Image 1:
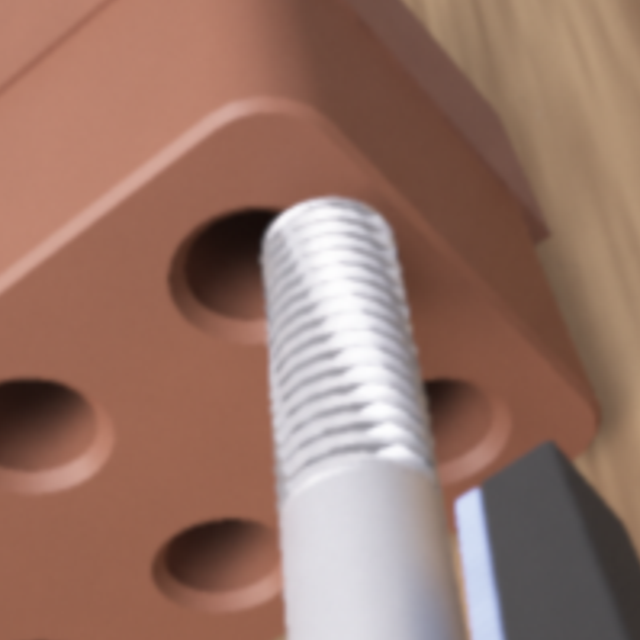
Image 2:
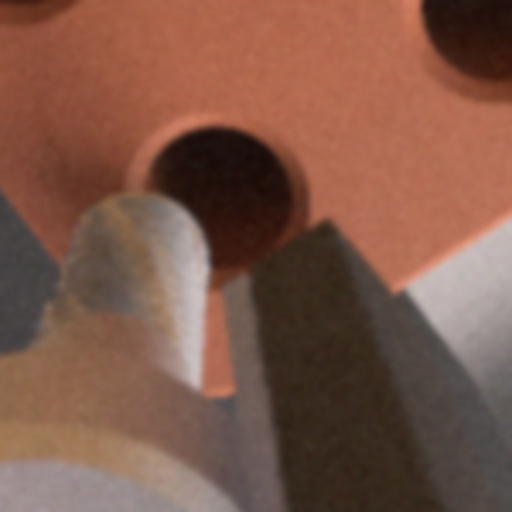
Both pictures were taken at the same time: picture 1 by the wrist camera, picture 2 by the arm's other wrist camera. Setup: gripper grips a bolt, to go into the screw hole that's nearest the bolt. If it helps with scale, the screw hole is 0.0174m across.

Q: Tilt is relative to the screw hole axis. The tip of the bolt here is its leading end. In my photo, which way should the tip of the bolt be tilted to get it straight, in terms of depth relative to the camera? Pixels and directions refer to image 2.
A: Toward the camera

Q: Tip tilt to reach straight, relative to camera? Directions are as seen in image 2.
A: 3° toward the camera.

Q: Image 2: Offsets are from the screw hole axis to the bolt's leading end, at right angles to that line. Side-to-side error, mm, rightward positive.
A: -7 mm

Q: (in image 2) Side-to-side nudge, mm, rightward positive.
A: 7 mm

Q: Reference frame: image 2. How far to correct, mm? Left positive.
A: -7 mm

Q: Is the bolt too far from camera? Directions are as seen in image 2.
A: Yes

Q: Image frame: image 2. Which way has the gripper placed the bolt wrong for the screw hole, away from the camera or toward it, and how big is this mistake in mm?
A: Away from the camera, 8 mm.

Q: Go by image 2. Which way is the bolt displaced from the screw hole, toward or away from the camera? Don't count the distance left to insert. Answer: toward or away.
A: away

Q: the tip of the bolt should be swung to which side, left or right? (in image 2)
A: right

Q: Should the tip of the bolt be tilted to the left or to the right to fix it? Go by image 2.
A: The tip should be tilted to the right.
